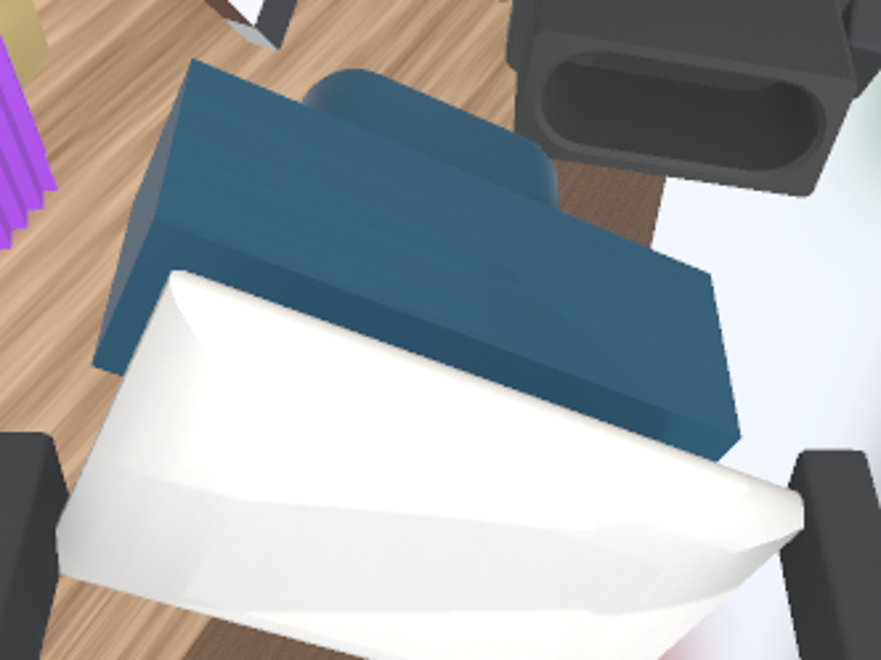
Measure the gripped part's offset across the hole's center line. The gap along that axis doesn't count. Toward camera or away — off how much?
2.8 mm away from the camera.
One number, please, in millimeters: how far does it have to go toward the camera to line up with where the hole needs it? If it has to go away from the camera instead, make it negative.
+2.8 mm
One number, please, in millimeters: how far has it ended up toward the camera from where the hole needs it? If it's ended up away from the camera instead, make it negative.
-2.8 mm
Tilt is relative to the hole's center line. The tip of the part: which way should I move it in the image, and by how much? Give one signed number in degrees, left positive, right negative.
-3.4°
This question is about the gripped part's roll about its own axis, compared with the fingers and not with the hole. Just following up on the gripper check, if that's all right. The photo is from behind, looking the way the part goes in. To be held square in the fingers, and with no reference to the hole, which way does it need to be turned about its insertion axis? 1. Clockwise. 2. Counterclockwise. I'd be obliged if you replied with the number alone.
2
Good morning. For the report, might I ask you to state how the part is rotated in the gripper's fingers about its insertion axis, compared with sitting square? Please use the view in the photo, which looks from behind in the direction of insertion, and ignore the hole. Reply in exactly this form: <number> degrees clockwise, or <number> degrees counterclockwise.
25.1 degrees clockwise
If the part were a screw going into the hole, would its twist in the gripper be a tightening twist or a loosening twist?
It would be a tightening twist of 25.1 degrees.
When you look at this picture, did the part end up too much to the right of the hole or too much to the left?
left
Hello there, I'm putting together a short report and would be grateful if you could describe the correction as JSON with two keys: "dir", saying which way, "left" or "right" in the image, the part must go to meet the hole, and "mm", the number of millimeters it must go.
{"dir": "right", "mm": 27.6}
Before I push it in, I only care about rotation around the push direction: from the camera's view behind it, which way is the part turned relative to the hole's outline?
Clockwise
